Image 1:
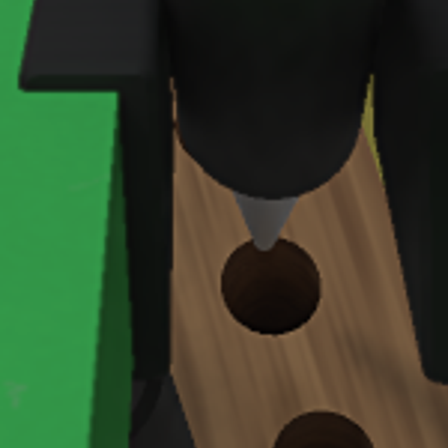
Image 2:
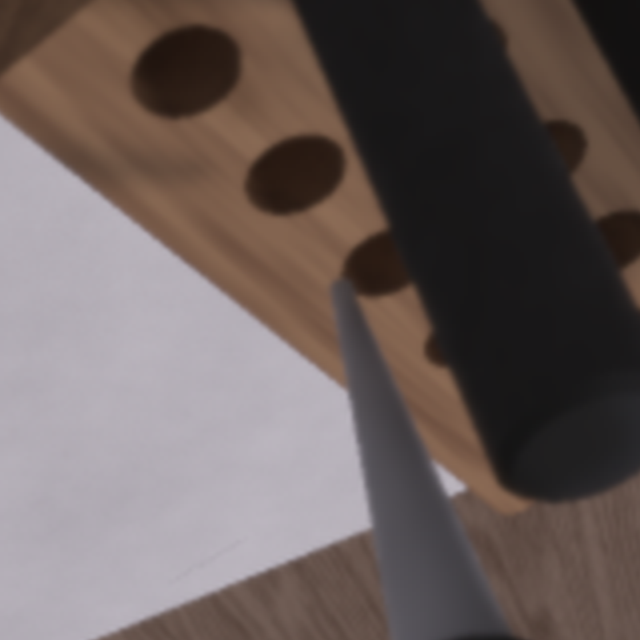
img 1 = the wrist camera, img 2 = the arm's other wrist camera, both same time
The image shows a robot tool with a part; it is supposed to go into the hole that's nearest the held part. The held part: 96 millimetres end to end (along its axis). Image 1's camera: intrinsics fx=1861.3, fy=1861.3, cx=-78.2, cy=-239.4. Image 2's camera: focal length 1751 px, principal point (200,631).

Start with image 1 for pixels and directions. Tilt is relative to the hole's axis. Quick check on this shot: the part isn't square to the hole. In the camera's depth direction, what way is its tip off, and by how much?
Away from the camera, 6°

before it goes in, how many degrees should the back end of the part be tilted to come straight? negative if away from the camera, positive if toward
-6°

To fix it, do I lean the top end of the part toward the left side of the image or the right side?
Left side

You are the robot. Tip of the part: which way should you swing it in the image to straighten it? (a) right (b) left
a
